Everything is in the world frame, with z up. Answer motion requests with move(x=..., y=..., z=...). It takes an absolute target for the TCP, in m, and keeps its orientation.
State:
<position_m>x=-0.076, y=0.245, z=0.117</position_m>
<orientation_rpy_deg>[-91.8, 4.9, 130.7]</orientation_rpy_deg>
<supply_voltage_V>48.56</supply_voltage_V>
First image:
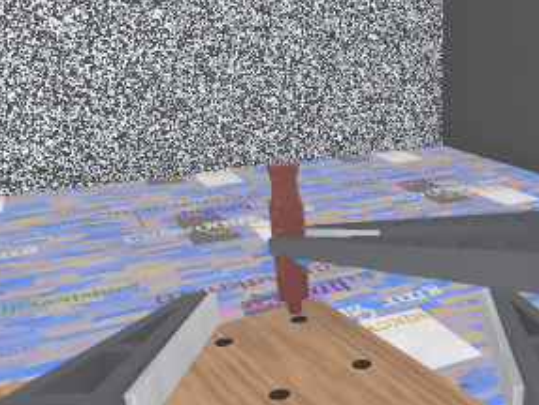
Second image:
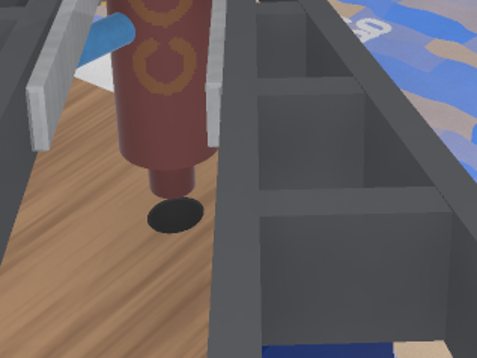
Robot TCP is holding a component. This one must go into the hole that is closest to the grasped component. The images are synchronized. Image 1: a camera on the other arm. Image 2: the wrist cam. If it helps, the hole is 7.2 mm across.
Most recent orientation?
[-91.8, 4.9, 130.7]
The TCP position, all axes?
x=-0.076, y=0.245, z=0.117
